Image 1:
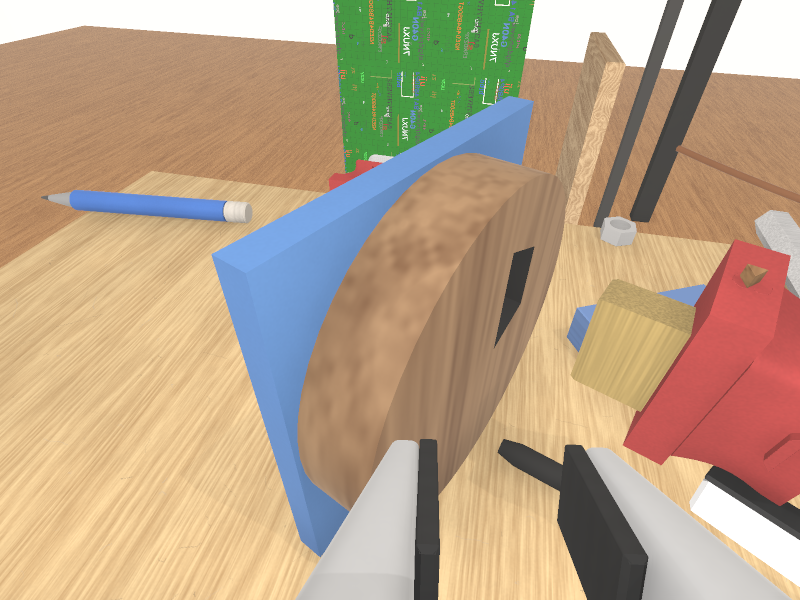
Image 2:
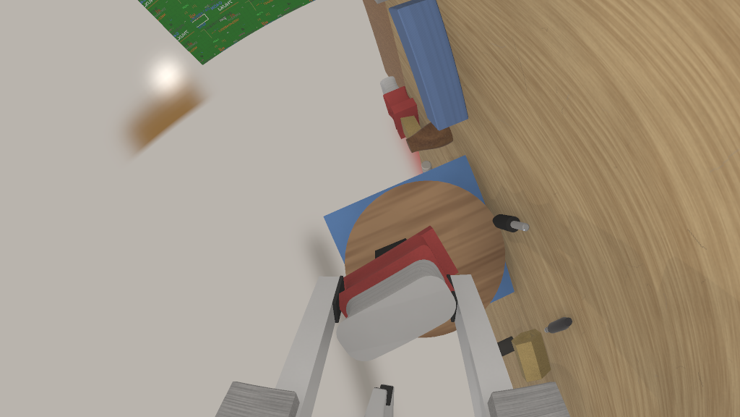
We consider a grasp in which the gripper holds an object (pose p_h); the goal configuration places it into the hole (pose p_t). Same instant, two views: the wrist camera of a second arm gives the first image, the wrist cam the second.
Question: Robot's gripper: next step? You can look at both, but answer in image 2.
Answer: Twist the object 9° clockwise, as seen from its back end. Then push it straight in.
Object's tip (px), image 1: [593, 322]
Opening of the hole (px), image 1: [515, 290]
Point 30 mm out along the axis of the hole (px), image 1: [618, 332]
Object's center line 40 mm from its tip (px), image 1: [761, 392]
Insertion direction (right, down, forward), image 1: [-0.82, -0.38, 0.43]
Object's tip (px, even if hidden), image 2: [395, 265]
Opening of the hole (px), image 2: [395, 256]
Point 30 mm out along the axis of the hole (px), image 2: [395, 268]
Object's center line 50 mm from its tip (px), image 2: [395, 295]
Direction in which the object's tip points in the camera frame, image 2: [0.10, -0.08, 0.99]
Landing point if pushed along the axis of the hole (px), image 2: [395, 256]
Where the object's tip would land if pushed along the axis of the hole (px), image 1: [515, 290]
